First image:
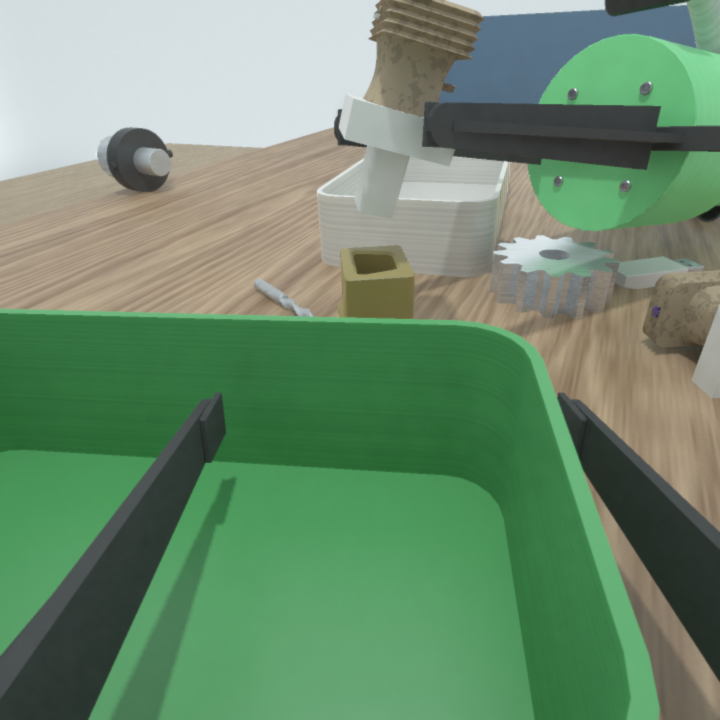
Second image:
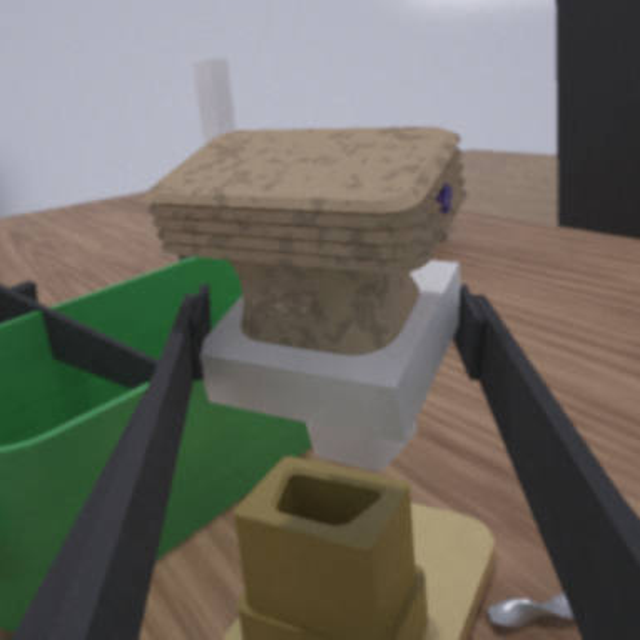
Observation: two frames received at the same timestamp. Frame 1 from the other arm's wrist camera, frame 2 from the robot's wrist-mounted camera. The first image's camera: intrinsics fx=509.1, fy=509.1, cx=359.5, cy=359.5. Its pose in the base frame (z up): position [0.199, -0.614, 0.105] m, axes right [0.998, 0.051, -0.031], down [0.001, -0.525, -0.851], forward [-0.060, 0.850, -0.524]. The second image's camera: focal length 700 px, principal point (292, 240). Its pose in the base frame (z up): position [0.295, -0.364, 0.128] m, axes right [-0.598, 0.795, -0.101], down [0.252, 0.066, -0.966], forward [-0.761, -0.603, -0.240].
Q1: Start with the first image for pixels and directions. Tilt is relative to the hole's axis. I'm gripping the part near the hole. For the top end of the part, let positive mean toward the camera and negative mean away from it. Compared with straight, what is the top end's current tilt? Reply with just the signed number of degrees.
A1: -3
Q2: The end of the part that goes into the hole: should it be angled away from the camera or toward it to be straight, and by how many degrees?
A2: Away from the camera, 3°
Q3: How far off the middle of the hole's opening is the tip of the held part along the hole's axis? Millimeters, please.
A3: 15.2 mm
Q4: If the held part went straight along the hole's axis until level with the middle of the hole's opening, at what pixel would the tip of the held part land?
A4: (373, 251)
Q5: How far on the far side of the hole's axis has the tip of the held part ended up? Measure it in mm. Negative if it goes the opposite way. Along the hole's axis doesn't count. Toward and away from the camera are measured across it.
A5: 10.1
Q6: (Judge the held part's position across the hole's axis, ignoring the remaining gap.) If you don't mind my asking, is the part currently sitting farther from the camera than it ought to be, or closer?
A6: farther
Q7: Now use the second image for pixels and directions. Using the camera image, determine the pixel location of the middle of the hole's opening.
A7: (322, 496)
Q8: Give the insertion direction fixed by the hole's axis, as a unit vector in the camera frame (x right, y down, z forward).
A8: [0.10, 0.97, 0.24]
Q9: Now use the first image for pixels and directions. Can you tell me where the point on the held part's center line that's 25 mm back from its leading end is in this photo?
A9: (392, 134)
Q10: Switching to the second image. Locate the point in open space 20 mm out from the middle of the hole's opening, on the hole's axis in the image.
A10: (313, 409)
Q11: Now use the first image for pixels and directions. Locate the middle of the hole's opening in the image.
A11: (375, 260)
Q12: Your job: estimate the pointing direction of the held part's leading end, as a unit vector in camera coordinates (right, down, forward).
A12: [-0.24, 0.85, 0.46]
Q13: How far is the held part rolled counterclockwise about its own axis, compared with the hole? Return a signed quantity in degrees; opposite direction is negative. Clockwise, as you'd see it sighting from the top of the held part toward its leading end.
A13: 0
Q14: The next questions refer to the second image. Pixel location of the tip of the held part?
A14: (359, 441)
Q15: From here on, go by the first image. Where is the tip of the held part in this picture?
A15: (373, 209)
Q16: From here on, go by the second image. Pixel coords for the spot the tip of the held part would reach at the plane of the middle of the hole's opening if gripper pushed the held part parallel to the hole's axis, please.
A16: (365, 508)
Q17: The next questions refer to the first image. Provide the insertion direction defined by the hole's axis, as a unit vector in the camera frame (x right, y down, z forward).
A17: [0.03, 0.85, 0.52]
